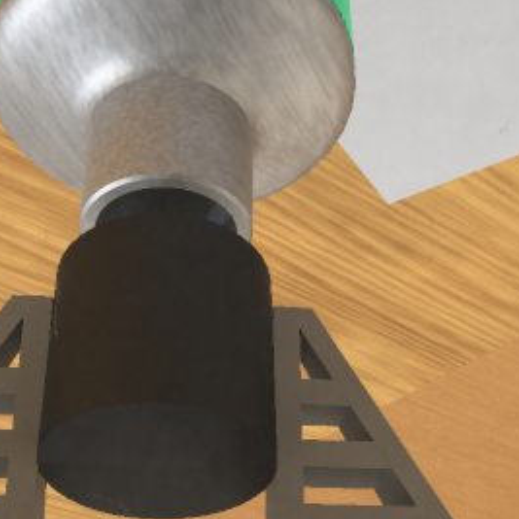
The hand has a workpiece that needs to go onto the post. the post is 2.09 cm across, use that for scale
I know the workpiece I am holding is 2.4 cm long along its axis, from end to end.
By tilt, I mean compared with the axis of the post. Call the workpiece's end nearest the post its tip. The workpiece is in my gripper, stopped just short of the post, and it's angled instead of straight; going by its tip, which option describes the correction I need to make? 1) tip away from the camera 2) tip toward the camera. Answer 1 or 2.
2
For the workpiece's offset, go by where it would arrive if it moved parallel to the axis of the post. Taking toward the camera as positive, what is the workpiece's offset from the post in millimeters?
1.5 mm
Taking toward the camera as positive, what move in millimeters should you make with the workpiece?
-1.5 mm
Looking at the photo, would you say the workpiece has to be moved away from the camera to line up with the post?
Yes
